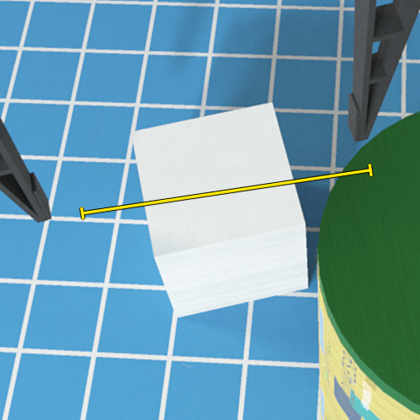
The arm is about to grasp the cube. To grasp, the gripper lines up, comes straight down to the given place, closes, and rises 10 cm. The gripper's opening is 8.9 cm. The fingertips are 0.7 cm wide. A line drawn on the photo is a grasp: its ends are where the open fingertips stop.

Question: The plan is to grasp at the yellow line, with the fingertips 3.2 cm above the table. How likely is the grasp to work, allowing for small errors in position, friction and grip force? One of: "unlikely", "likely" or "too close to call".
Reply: likely
